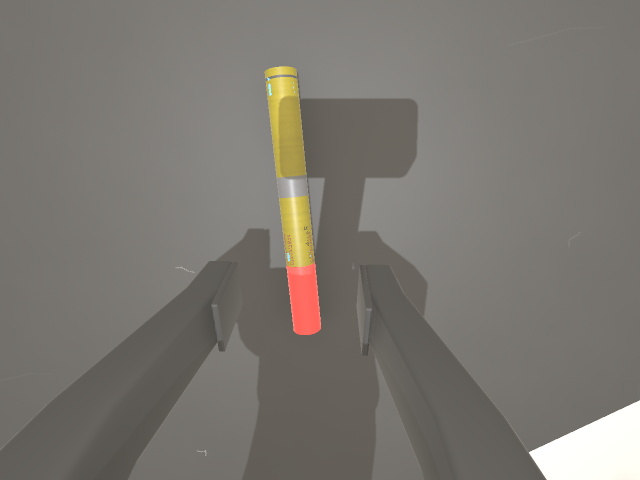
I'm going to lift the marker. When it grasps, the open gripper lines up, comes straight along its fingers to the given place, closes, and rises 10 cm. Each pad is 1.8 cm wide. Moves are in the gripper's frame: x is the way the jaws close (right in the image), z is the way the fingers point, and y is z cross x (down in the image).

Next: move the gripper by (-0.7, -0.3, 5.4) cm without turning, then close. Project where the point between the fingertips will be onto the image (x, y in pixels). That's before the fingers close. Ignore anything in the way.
(294, 217)

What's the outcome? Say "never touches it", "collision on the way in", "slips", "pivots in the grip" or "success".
never touches it

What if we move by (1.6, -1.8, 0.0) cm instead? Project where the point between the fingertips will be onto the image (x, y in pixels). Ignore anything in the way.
(344, 242)

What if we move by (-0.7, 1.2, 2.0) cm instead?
(287, 280)

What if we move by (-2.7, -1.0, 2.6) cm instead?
(239, 228)

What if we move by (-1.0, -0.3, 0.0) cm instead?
(272, 276)

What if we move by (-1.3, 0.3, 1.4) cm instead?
(270, 270)

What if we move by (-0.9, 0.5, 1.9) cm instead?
(282, 268)

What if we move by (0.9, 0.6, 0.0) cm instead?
(323, 298)

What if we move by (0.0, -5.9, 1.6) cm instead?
(299, 106)
